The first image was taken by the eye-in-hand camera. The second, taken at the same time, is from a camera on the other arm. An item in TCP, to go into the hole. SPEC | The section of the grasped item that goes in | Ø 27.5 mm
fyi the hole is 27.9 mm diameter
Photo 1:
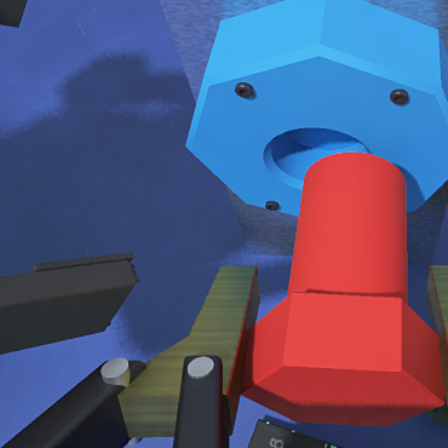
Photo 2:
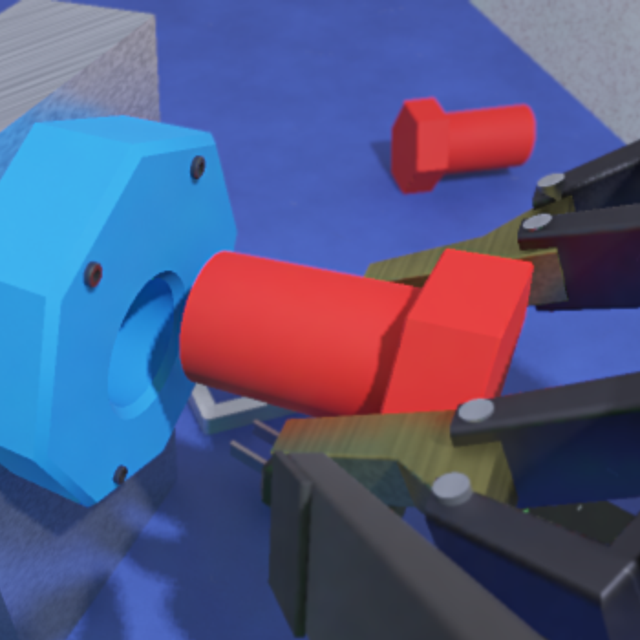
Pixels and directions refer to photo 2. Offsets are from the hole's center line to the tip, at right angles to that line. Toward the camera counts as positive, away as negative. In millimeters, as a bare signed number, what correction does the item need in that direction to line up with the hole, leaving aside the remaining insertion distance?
5.4
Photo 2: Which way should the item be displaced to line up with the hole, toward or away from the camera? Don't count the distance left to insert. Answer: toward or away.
toward
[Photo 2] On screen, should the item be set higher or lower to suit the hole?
lower
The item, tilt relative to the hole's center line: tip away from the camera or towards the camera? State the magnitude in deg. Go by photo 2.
Away, 3°
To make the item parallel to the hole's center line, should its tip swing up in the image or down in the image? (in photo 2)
Up
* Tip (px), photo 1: [354, 186]
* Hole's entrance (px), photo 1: [319, 163]
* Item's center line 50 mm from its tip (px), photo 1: [342, 375]
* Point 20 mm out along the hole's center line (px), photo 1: [312, 225]
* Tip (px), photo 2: [212, 318]
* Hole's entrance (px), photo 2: [149, 346]
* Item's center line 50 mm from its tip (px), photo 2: [467, 379]
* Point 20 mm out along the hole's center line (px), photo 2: [237, 377]
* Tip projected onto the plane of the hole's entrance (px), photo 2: [174, 306]
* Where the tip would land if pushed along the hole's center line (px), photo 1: [356, 158]
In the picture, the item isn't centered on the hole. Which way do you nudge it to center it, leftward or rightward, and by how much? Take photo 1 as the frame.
Leftward, 10.3 mm
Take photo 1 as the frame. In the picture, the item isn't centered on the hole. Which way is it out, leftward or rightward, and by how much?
Rightward, 10.3 mm
